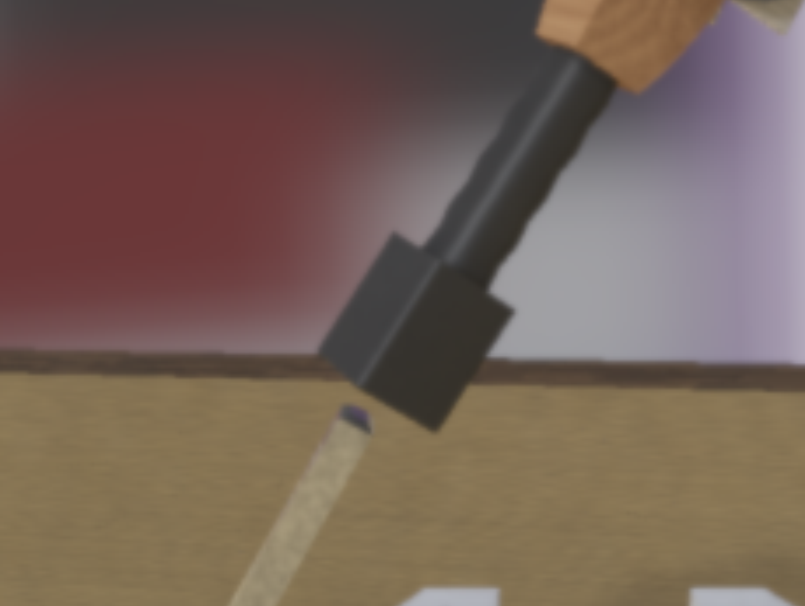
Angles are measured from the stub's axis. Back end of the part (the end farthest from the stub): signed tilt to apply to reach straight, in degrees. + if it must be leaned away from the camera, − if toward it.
-7°
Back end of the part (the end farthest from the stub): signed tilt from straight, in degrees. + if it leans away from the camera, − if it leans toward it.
7°
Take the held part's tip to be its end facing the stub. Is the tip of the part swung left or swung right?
It's swung left.
